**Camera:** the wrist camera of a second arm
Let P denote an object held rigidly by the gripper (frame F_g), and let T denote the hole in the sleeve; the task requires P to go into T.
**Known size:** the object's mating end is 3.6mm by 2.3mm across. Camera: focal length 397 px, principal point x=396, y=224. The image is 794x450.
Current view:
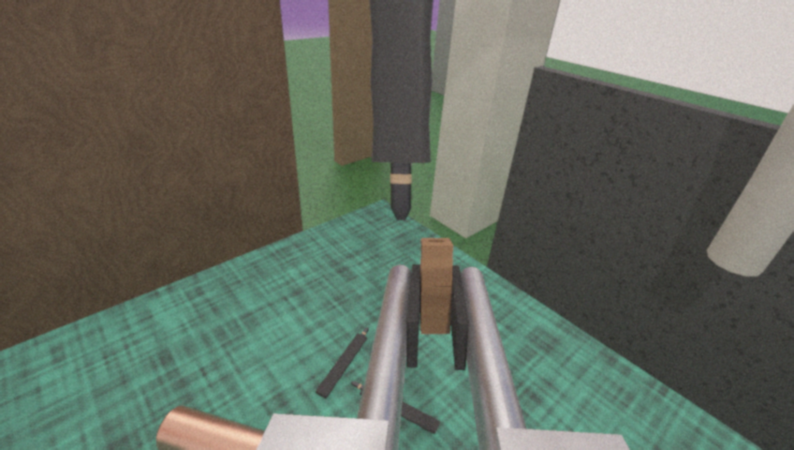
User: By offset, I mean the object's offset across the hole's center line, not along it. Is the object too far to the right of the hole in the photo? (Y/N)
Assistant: N

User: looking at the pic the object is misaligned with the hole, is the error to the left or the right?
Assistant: to the left

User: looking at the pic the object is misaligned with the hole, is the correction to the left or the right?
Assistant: to the right

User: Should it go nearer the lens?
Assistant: No

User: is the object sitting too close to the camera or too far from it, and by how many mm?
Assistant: too close to the camera, 30.6 mm
